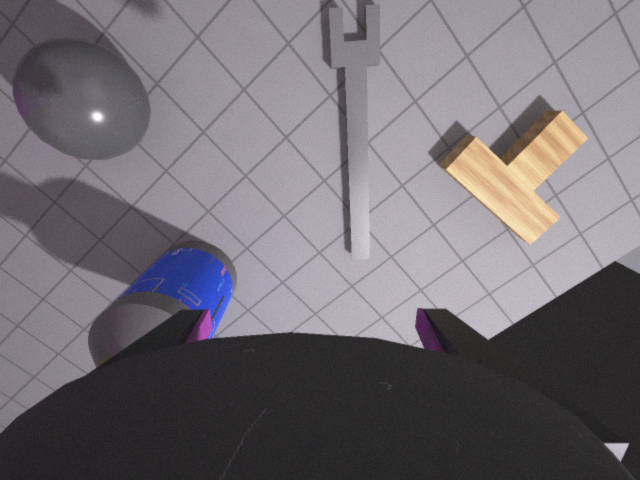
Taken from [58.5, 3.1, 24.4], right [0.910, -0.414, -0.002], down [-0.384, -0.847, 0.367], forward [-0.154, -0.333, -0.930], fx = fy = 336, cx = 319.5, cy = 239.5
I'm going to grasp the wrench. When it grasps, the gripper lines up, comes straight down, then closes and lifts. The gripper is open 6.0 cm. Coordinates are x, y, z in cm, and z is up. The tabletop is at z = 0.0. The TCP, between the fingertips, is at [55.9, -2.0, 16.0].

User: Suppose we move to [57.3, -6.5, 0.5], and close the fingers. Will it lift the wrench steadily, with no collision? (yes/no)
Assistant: yes

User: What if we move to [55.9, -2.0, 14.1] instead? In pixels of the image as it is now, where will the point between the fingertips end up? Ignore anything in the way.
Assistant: [313, 285]

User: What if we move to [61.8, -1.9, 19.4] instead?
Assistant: [621, 306]

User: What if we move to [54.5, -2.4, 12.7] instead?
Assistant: [288, 289]
